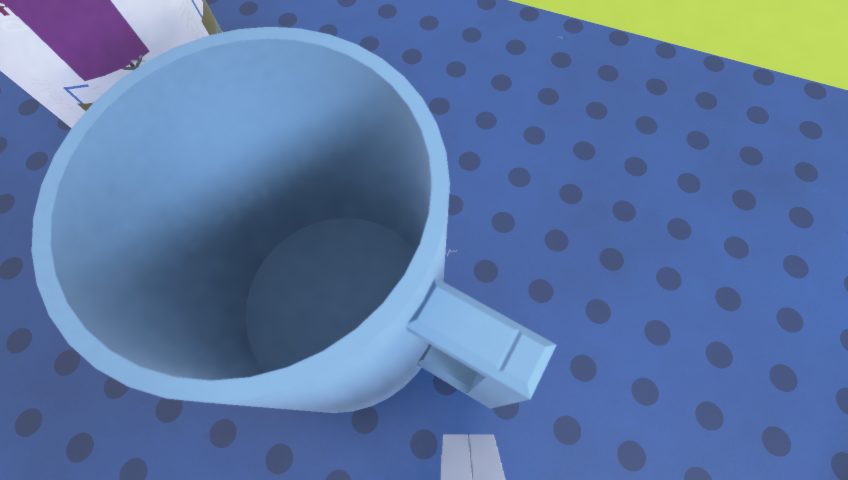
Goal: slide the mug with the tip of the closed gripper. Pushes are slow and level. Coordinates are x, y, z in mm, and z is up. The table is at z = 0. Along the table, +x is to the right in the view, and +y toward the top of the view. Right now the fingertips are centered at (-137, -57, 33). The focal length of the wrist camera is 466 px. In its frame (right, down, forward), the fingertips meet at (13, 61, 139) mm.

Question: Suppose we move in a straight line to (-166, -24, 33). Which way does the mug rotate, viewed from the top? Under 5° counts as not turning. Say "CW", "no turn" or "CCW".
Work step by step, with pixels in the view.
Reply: The push goes from (468, 446) to (374, 333).
In the view, it goes mostly up.
The center of mass is at (330, 282). Projected to the push's height, it's at (338, 292).
The push's line passes through the center of mass.
Pushing up, through the center of mass, slides it with almost no turn.
Answer: no turn

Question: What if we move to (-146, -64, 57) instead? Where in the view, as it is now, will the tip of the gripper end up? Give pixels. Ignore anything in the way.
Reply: (438, 479)

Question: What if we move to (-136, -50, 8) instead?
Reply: (464, 418)

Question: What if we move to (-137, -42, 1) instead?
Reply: (461, 397)

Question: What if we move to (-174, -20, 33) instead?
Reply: (350, 323)
